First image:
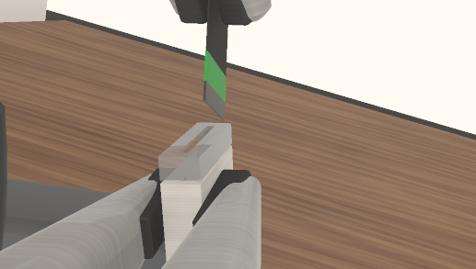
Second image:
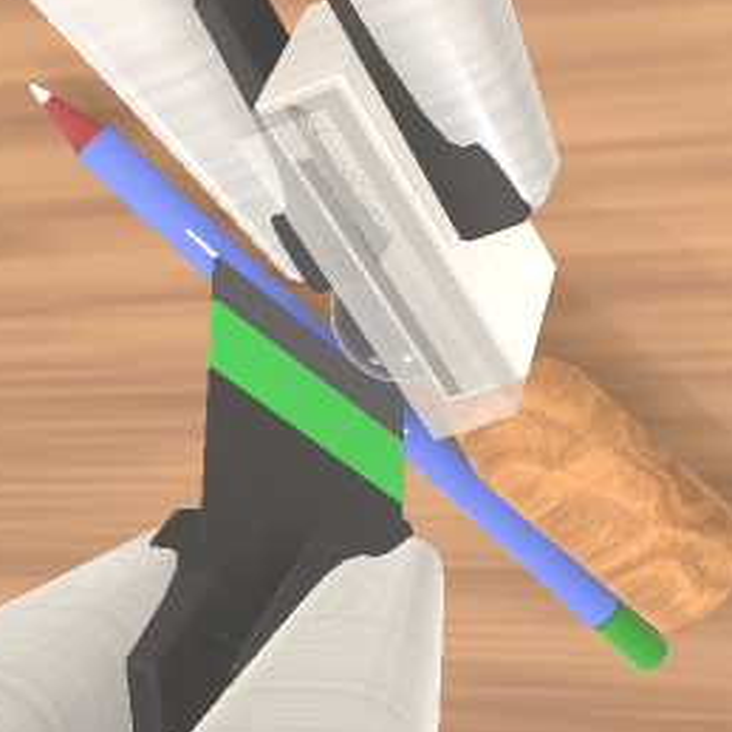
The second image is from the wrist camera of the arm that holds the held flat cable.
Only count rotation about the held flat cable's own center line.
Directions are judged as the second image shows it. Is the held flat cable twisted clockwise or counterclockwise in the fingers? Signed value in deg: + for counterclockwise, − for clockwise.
27
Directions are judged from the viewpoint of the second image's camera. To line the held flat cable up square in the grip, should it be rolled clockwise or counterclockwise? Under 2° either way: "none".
clockwise
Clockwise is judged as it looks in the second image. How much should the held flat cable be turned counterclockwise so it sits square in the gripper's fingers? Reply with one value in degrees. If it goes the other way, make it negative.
-27
